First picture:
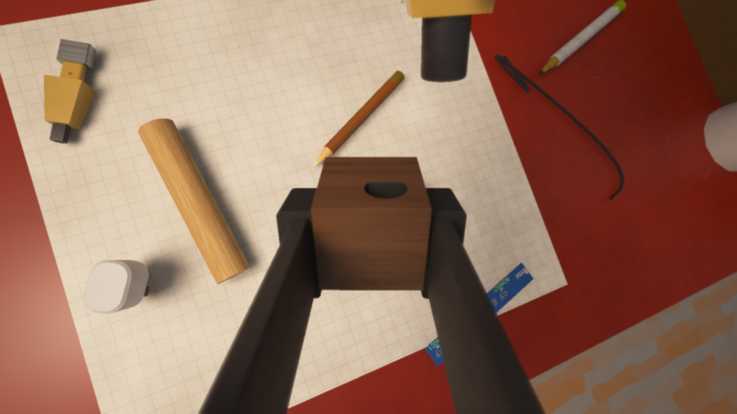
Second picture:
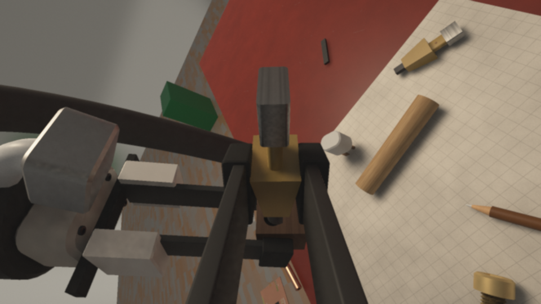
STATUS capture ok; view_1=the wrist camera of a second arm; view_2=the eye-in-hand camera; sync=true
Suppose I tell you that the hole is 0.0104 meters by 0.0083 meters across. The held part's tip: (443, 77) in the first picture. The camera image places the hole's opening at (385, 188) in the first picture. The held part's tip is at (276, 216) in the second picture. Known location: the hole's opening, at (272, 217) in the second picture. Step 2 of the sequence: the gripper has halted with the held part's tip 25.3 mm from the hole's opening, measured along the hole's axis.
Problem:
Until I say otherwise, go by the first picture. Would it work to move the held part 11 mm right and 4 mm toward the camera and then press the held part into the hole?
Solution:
No. That move goes the wrong way. Tilt the held part's rear end 3.0° right, pivoting on its leading end. Move the held part 11 mm left and 4 mm toward the camera. Then guide it straight in.
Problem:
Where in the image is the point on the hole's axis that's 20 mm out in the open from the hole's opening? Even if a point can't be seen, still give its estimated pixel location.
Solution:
(387, 105)
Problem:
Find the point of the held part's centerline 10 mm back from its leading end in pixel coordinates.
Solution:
(446, 23)
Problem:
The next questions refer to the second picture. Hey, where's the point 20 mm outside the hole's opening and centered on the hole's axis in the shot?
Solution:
(272, 200)
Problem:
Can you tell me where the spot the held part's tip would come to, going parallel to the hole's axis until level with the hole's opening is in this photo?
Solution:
(276, 237)
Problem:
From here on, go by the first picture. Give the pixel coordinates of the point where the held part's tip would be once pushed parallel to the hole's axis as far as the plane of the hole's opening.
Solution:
(432, 183)
